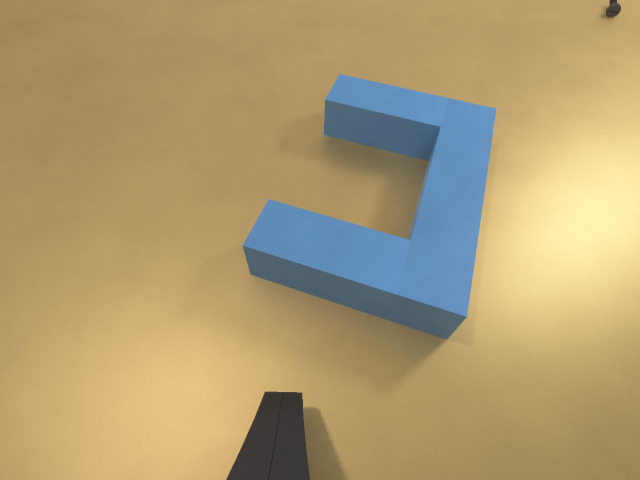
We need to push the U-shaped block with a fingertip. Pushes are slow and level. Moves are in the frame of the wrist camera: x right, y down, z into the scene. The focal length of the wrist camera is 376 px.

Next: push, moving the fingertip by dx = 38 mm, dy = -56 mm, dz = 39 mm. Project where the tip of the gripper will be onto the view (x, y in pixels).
(378, 233)

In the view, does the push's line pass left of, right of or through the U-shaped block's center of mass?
Through it

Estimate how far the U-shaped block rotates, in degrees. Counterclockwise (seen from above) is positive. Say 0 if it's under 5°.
0
